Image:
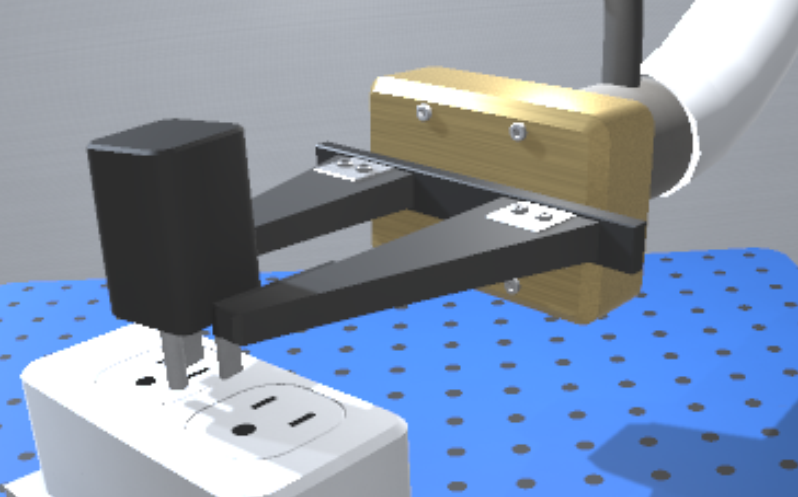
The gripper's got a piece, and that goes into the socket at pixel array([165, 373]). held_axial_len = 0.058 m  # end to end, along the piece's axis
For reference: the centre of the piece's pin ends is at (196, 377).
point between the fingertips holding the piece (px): (172, 301)
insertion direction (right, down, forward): [0.09, 0.95, 0.30]
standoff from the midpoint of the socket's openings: 2.9 mm
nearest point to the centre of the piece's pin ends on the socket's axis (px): (164, 362)
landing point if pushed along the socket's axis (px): (198, 388)
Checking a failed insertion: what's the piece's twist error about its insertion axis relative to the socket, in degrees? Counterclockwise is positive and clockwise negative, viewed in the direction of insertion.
8°
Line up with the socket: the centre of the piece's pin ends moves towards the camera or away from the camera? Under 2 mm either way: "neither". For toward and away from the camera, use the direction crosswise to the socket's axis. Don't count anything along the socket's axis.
away
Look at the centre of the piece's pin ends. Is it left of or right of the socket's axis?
right
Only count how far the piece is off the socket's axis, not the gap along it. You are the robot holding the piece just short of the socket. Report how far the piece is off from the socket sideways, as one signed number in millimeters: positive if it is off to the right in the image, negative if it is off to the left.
+7.1 mm
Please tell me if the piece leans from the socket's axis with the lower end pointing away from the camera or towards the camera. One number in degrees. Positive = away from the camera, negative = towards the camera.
0
